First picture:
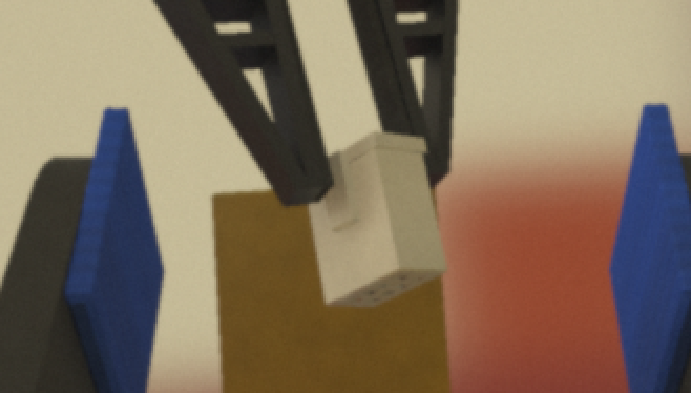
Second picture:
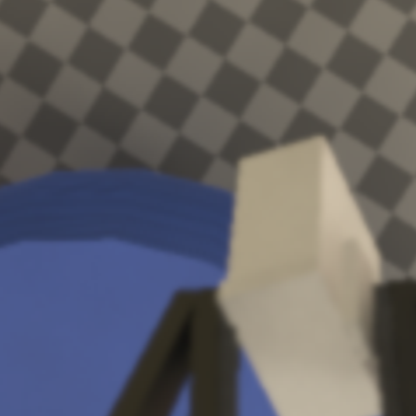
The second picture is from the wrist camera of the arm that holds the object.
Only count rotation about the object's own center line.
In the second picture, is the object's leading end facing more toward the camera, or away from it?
Away
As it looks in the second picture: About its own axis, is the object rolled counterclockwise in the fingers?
Yes
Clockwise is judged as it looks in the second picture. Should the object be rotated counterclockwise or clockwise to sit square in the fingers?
Clockwise
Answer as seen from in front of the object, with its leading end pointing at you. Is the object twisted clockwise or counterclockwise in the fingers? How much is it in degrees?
Clockwise, 20°
